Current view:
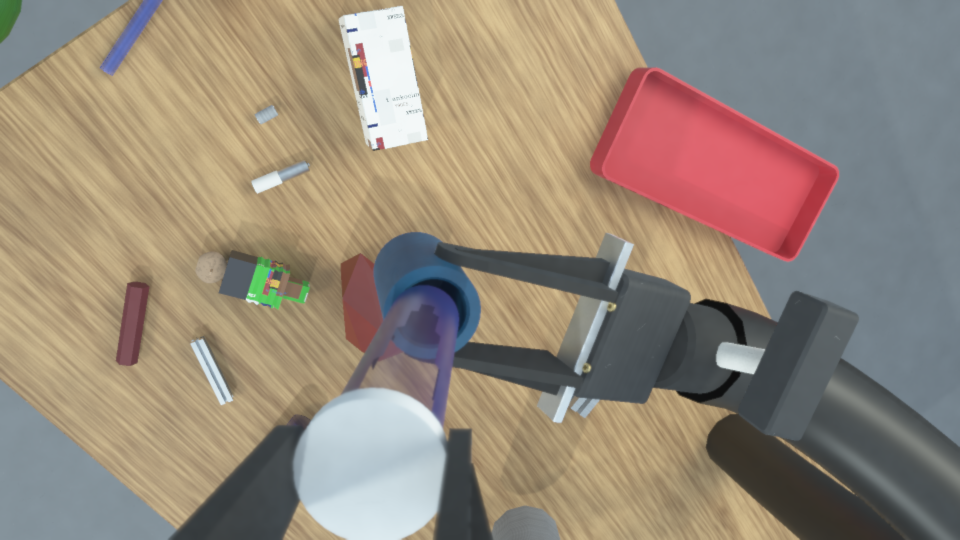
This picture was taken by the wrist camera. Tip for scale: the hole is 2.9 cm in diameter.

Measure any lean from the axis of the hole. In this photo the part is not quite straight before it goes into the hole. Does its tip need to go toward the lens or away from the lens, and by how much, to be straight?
Toward the lens, 10°

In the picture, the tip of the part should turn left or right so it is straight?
left

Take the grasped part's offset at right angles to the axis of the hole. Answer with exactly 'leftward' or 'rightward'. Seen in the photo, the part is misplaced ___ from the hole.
leftward

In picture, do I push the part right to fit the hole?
Yes
